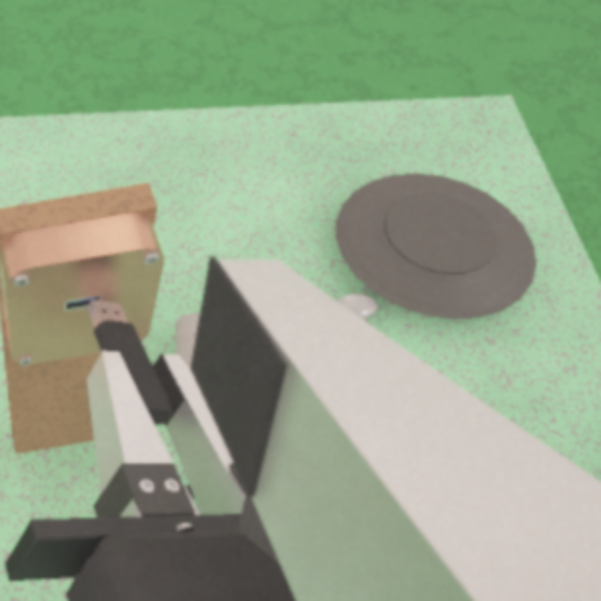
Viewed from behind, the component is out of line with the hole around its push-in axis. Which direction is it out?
Clockwise
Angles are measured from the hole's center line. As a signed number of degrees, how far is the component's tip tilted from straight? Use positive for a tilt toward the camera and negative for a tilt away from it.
-9.7°
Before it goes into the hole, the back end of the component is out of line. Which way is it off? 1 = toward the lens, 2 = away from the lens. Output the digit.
1
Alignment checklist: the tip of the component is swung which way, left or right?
left
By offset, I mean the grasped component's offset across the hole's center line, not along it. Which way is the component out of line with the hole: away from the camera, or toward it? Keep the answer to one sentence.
It is out of line away from the camera.
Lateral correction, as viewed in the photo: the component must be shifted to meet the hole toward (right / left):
Left
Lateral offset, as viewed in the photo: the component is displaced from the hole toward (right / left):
Right
